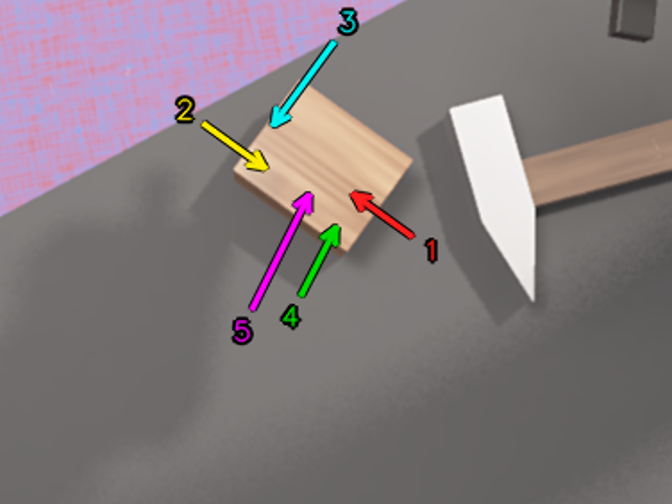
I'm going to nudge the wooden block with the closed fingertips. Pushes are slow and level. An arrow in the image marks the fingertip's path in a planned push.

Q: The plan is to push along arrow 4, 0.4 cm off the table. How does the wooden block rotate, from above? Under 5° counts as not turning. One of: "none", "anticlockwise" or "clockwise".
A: anticlockwise
